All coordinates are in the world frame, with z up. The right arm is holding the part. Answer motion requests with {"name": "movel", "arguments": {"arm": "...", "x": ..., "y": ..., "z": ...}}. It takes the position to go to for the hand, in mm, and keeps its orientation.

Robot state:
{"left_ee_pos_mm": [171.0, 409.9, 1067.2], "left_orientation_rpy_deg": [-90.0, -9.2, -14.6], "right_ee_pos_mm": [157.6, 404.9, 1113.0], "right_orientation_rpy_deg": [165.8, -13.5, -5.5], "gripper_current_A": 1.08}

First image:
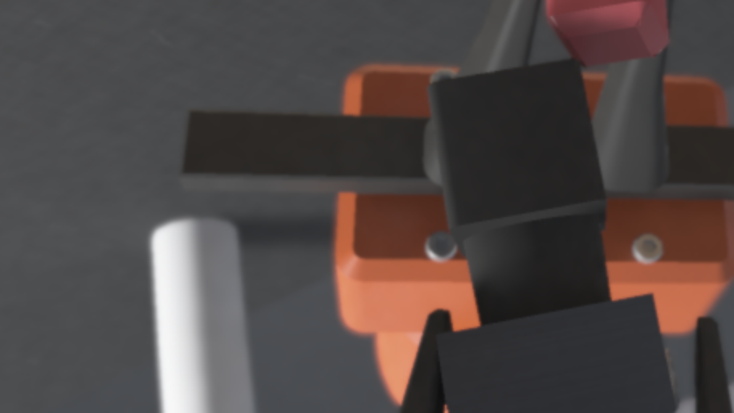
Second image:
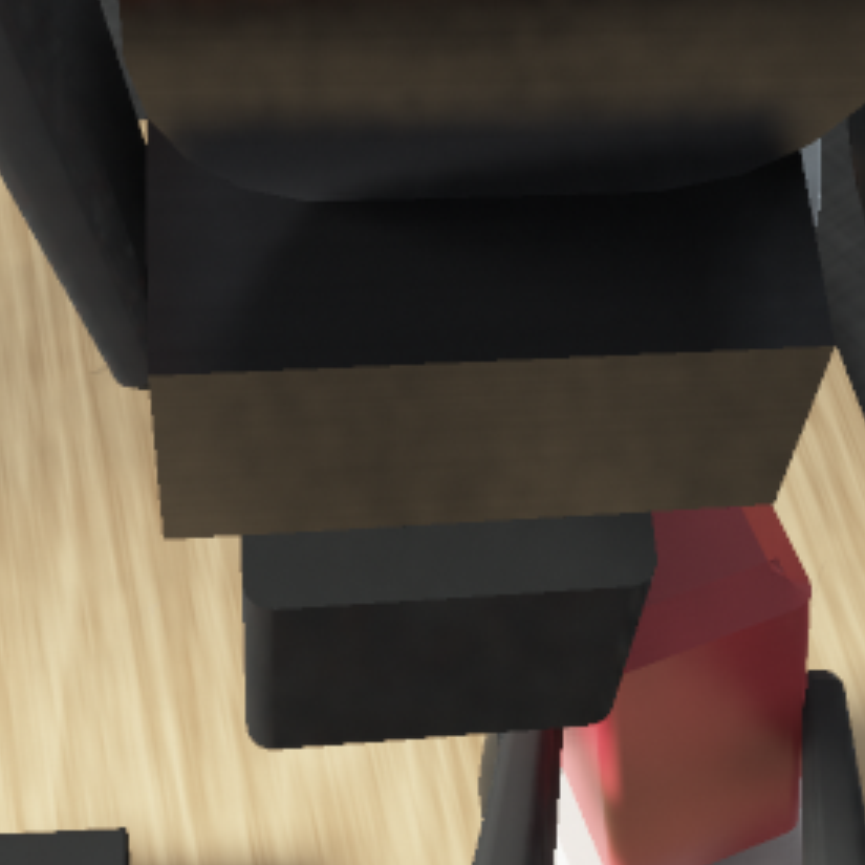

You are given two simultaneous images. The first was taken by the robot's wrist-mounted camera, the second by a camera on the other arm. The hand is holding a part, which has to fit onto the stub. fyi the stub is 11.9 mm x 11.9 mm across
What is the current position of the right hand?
[157.6, 404.9, 1113.0]
